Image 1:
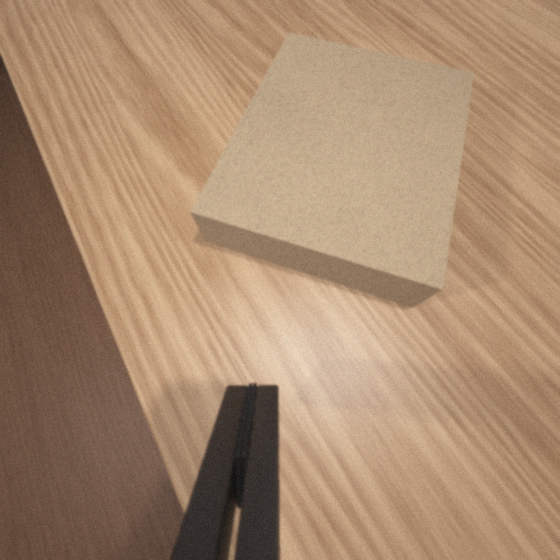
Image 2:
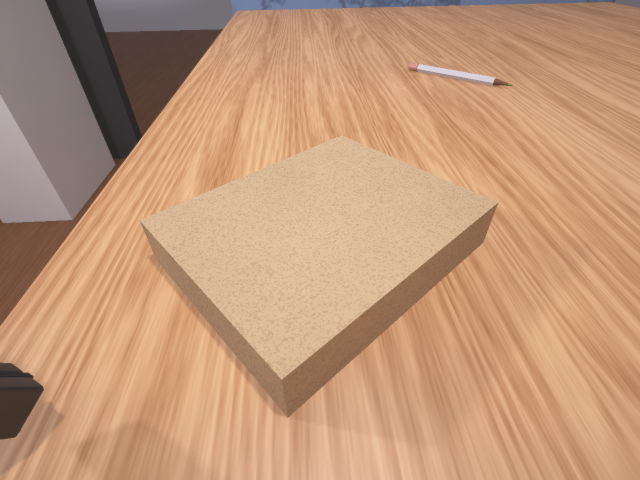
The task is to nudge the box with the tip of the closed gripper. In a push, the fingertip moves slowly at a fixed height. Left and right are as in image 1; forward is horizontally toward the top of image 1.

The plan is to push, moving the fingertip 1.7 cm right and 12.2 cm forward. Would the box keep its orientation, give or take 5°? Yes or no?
No

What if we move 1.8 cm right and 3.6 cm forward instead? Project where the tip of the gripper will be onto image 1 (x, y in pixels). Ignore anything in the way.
(297, 312)

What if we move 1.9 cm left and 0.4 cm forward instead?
(206, 390)

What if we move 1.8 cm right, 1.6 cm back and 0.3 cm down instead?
(299, 447)
